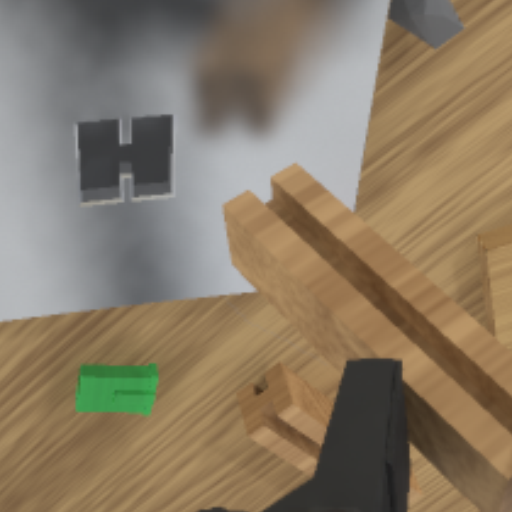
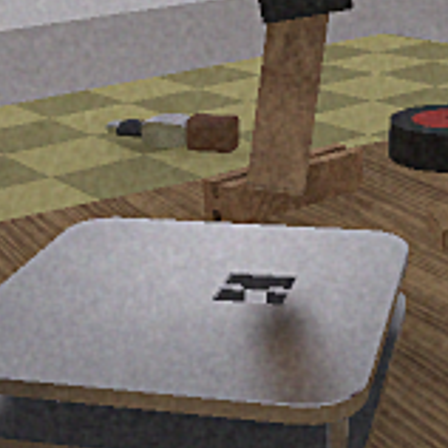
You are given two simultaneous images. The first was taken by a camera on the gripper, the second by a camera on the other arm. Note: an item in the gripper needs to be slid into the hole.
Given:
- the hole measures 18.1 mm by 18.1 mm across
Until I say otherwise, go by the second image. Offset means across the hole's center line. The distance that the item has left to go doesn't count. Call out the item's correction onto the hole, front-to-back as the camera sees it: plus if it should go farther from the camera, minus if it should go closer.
-22 mm
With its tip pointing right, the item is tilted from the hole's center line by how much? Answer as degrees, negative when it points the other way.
-9.7
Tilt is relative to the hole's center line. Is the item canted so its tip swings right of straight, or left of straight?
Left
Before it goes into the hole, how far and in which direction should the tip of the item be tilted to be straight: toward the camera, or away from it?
23.9° away from the camera
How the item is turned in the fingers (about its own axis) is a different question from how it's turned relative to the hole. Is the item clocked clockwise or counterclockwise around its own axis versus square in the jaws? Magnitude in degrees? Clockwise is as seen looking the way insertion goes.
Clockwise, 8.6 degrees
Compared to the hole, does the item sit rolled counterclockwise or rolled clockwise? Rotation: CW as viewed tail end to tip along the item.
Counterclockwise
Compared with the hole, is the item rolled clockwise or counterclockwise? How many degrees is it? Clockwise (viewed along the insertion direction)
Counterclockwise, 11.6 degrees
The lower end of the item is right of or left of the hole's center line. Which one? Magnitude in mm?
Right, 6 mm
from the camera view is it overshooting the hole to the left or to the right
to the right
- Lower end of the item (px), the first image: (262, 214)
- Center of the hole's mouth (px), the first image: (126, 161)
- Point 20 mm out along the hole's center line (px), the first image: (134, 223)
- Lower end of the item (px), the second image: (275, 188)
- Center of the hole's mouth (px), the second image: (255, 287)
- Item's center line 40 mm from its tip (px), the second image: (296, 37)
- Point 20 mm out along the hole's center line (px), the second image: (252, 215)
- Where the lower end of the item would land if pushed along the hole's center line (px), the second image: (277, 255)
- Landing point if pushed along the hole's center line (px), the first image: (244, 154)
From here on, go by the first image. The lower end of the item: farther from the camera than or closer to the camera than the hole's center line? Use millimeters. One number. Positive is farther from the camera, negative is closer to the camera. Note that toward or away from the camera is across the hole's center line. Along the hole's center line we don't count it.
5
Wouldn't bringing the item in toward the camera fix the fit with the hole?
Yes
